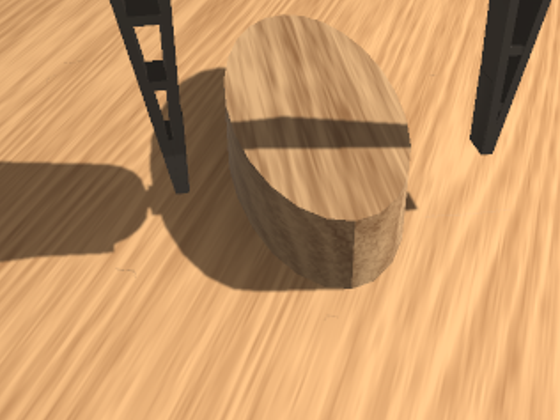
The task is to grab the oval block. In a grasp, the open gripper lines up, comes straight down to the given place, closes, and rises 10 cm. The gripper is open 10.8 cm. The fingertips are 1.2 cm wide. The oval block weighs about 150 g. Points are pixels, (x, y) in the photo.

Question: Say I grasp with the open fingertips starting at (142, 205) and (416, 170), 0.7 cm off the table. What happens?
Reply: It's held firmly, and lifts cleanly.
